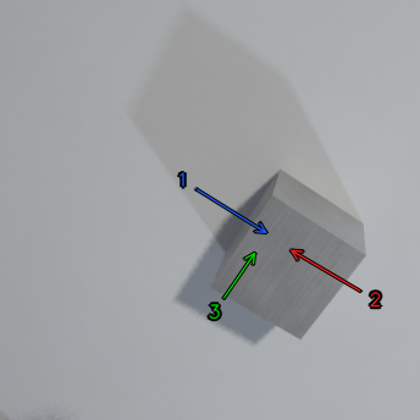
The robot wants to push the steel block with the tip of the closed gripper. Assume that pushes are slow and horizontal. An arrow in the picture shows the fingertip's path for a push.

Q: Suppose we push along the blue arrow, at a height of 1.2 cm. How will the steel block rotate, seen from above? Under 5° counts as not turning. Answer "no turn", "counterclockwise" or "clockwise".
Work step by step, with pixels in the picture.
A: The push goes from [196, 189] to [265, 232].
In the picture, it goes mostly right.
The center of mass is at [290, 254]. Projected to the push's height, it's at [291, 247].
The push's line passes through the center of mass.
Pushing right, through the center of mass, slides it with almost no turn.
Answer: no turn
